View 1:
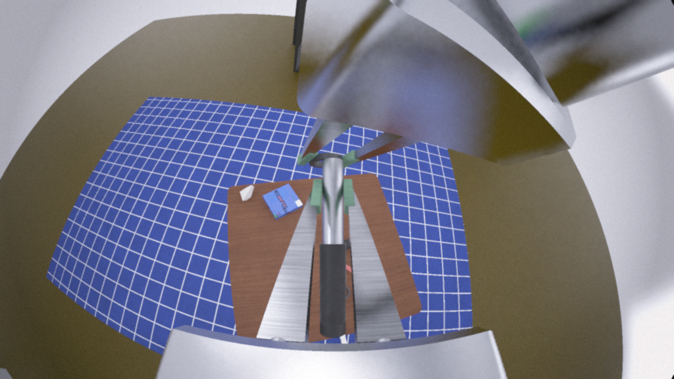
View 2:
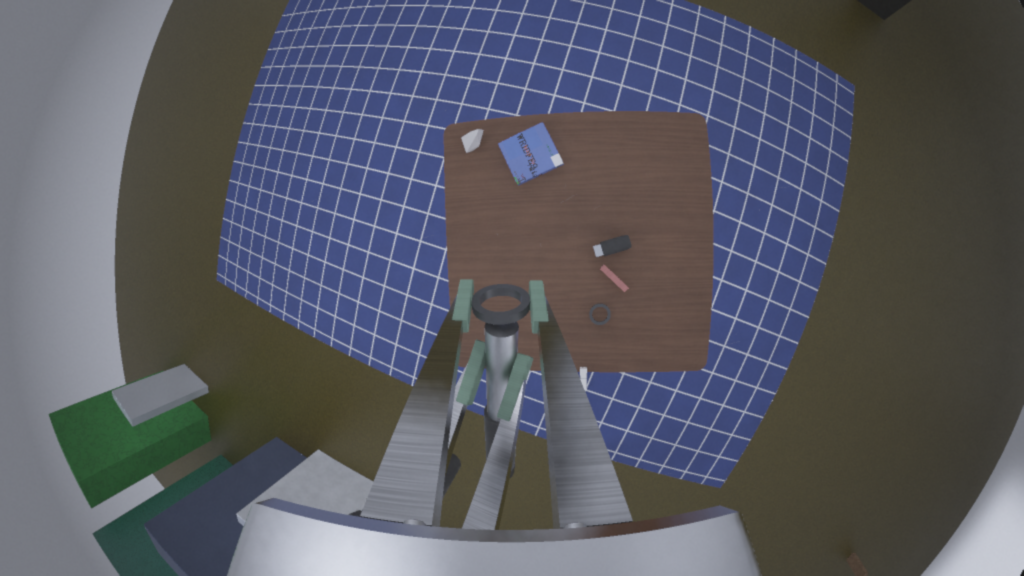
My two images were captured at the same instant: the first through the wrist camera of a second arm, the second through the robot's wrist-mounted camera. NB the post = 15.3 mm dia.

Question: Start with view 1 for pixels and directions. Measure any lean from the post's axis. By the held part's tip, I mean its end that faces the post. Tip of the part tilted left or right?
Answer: Right

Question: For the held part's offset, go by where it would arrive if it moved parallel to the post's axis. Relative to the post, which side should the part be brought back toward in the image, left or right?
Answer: Right

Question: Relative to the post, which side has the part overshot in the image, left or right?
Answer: Left

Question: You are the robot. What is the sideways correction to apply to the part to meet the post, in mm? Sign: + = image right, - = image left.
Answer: +5.4 mm

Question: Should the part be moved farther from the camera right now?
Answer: No

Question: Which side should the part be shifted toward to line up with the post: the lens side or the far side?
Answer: the lens side
